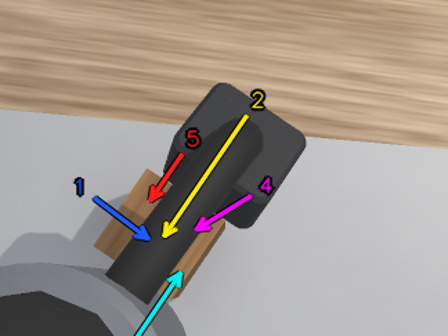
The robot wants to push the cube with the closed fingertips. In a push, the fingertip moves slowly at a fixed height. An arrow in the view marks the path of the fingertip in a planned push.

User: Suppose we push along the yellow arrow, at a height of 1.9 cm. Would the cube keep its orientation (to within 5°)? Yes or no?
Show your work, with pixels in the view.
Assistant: The push goes from (246, 116) to (164, 235).
In the view, it goes mostly down.
The center of mass is at (163, 236).
The push's line passes through the center of mass.
Pushing down, through the center of mass, slides it with almost no turn.
Answer: Yes
